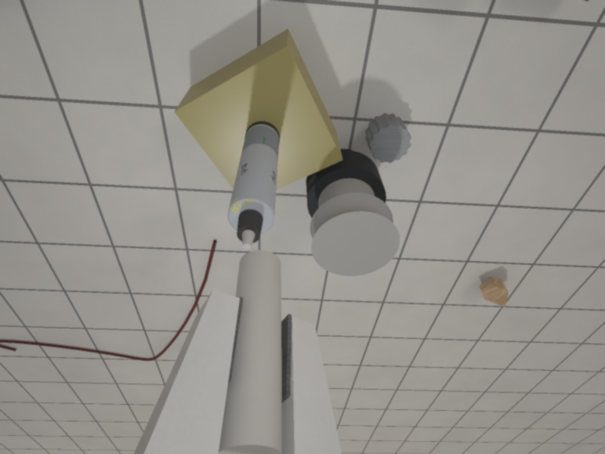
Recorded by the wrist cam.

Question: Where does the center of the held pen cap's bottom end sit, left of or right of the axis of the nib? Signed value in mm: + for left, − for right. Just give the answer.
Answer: -4
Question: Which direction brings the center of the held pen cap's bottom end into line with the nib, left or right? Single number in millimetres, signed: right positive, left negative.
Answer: -4
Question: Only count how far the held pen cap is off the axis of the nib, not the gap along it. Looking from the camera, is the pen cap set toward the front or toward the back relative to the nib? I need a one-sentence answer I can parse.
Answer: It is set toward the front.
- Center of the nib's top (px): [246, 246]
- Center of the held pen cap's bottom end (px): [260, 264]
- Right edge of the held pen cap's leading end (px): [280, 265]
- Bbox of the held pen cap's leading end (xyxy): [239, 249, 280, 277]
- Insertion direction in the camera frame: [-0.01, -0.65, 0.76]
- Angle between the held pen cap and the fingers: 3 degrees
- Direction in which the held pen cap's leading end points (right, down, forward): [-0.04, -0.66, 0.75]
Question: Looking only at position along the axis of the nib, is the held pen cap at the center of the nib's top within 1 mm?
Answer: No
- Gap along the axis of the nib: 7 mm
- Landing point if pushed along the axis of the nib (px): [262, 245]
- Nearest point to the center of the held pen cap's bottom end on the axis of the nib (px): [244, 265]
